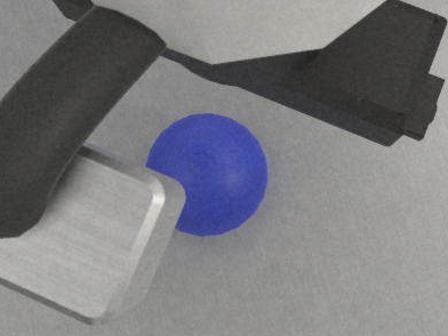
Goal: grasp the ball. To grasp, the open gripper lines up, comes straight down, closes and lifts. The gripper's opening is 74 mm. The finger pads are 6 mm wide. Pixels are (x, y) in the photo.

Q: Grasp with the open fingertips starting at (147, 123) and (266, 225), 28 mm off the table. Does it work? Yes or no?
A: Yes
